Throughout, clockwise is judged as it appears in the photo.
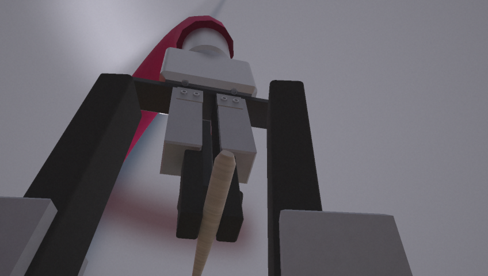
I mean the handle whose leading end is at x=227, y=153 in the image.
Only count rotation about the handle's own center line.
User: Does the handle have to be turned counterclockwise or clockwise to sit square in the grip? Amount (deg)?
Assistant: 22 deg counterclockwise
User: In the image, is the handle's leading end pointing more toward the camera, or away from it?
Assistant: Toward
